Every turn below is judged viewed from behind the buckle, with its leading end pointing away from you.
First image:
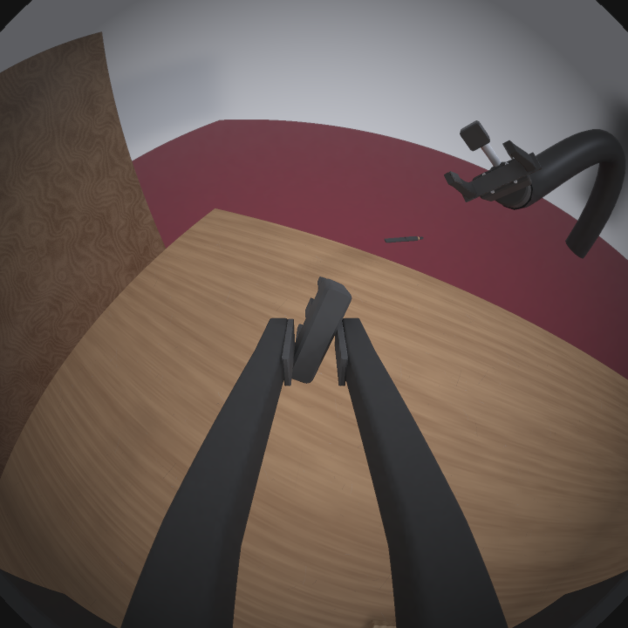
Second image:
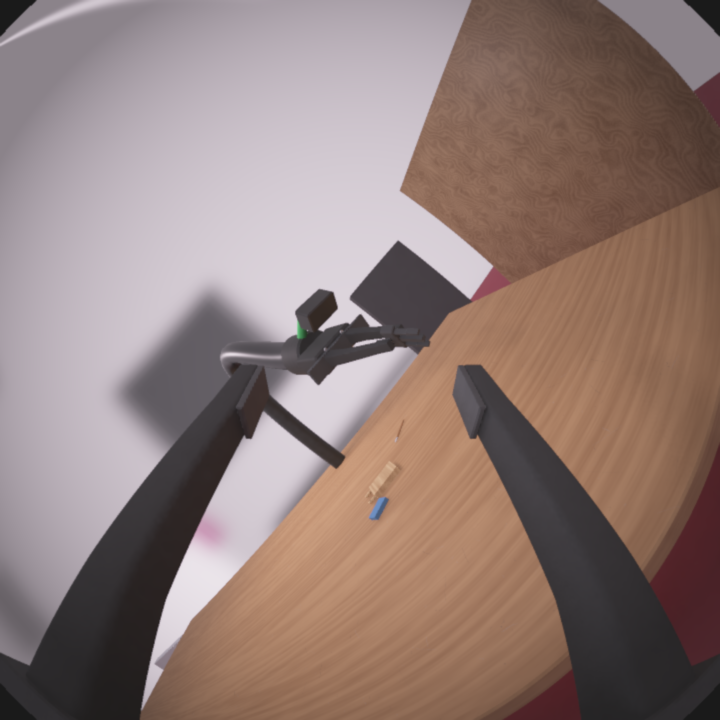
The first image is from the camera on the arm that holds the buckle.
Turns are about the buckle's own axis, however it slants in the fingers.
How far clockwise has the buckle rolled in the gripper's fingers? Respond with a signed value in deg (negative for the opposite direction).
+23
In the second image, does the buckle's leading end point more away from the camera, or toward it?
toward
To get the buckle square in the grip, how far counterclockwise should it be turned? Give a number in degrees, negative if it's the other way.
+23
